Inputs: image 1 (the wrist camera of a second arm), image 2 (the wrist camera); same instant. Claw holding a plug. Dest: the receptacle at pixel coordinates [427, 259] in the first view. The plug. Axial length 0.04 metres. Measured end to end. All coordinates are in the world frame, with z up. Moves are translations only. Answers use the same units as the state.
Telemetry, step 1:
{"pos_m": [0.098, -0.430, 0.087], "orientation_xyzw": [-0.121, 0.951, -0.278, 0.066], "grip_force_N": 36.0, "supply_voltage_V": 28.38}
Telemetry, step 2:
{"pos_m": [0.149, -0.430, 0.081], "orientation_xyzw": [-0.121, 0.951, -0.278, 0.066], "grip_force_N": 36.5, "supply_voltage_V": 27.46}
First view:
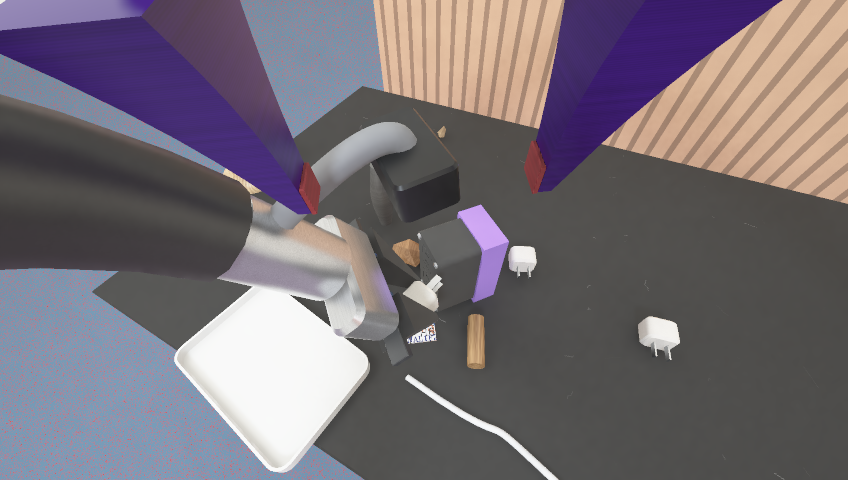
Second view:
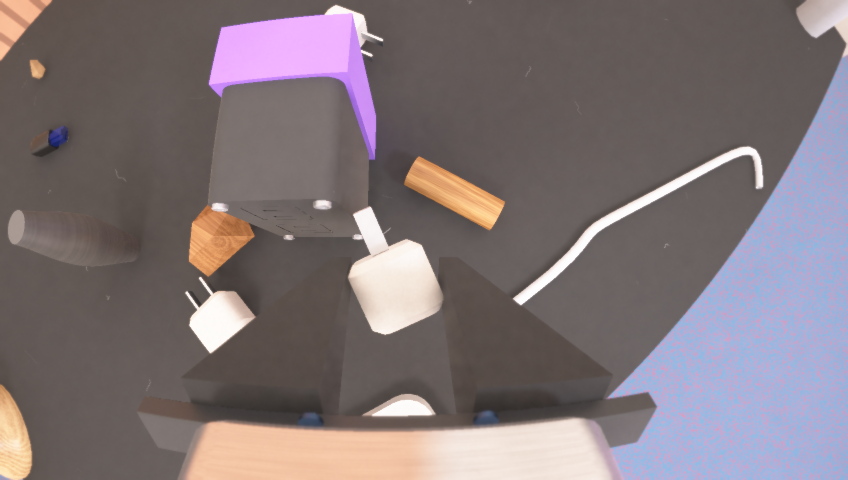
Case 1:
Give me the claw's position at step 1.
[0.098, -0.430, 0.087]
